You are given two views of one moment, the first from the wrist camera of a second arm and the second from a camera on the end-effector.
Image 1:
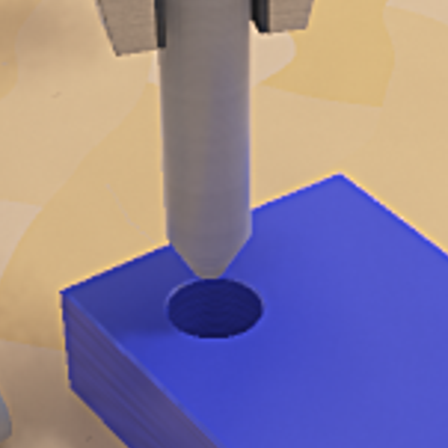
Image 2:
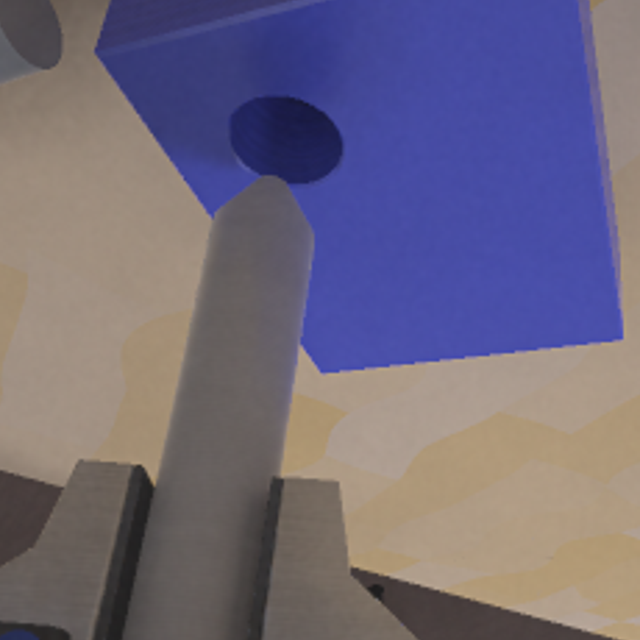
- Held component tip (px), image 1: [208, 270]
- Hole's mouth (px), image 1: [214, 306]
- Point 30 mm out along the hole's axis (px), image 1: [211, 140]
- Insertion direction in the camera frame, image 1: [0.00, 0.65, 0.76]
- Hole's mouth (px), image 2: [285, 144]
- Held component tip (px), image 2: [271, 188]
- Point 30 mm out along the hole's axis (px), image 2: [251, 340]
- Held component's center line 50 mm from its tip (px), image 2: [203, 570]
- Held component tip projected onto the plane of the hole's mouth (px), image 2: [279, 145]
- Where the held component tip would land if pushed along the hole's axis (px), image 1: [209, 308]
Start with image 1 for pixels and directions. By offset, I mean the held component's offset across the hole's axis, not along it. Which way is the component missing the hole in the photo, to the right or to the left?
It's missing it to the left.
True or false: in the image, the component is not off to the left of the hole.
False
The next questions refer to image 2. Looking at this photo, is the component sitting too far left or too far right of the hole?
It's sitting too far left.
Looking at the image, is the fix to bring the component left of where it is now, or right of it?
The fix is to bring it right.
